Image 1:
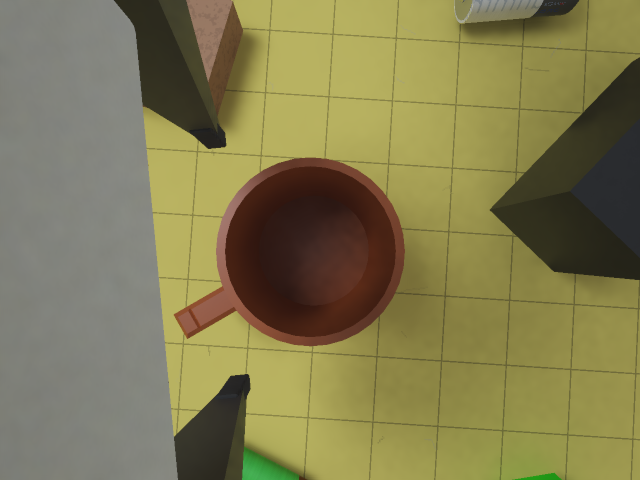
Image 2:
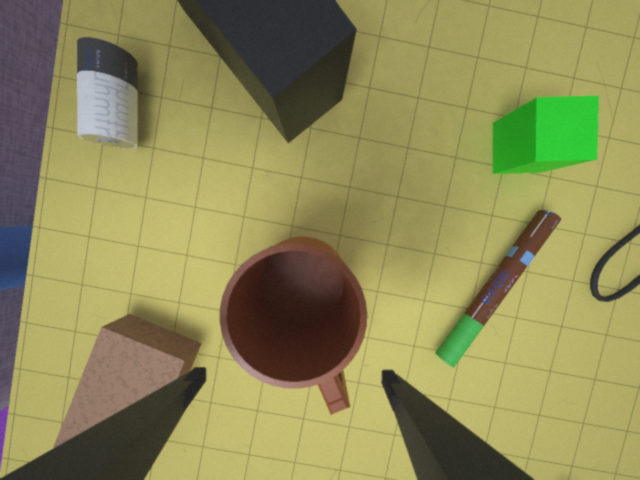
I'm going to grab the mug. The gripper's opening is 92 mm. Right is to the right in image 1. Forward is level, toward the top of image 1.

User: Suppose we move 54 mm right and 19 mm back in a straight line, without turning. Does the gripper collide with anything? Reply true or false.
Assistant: true
